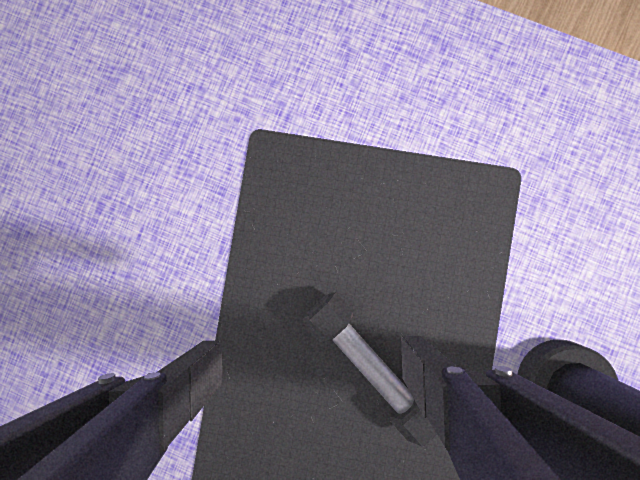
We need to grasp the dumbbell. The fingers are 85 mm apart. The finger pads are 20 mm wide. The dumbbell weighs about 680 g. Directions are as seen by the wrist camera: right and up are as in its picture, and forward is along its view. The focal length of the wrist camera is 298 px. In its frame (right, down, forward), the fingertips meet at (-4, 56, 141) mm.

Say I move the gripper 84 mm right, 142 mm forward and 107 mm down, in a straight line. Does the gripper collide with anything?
No

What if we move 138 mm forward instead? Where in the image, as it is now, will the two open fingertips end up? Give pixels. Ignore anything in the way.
(270, 301) and (361, 299)

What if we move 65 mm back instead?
(139, 463) and (472, 459)
